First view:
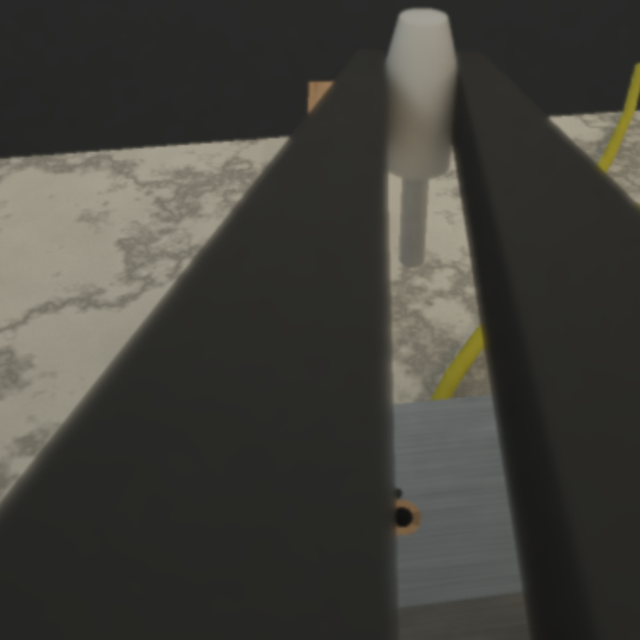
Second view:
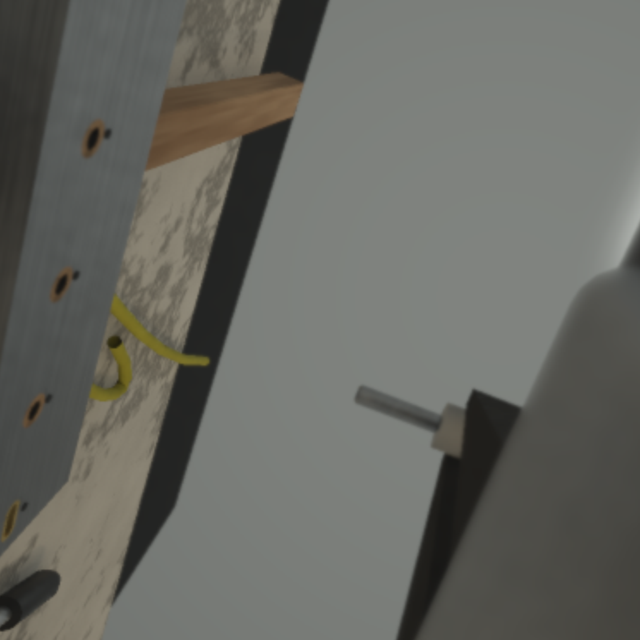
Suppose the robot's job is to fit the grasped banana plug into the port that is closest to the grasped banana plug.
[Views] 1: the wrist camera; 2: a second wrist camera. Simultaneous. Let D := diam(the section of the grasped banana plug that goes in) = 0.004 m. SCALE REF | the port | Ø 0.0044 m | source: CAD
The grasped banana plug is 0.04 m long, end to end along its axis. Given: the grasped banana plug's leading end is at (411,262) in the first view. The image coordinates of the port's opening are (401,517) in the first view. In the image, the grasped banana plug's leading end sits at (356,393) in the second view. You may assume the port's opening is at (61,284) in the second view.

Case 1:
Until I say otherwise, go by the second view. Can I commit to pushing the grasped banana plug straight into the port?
Yes. It's lined up and straight, so slide it straight in.
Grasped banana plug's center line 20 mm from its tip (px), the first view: (416,150)
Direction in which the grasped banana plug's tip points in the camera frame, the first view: [-0.01, 0.89, 0.46]
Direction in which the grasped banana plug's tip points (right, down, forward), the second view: [-0.92, -0.37, -0.12]
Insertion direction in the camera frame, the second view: [-0.92, -0.37, -0.13]
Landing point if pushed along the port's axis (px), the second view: (61,284)
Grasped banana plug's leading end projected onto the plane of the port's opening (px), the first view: (401,516)
